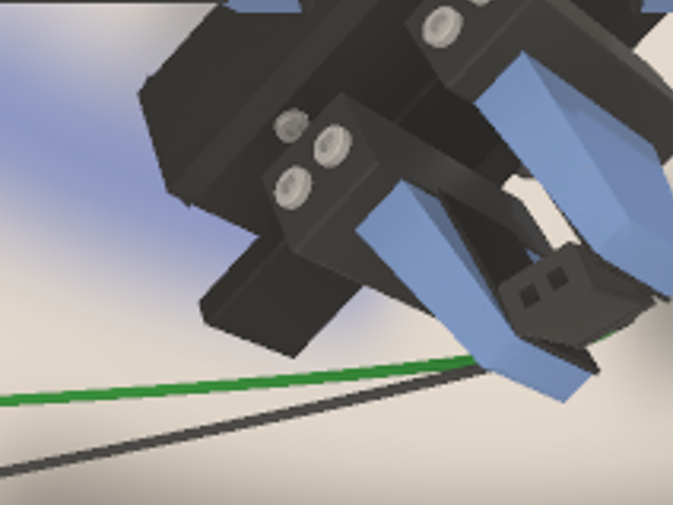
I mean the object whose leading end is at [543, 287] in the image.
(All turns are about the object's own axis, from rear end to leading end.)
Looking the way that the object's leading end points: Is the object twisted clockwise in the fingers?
no

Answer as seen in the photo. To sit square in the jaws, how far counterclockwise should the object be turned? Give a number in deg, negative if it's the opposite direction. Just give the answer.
14.3
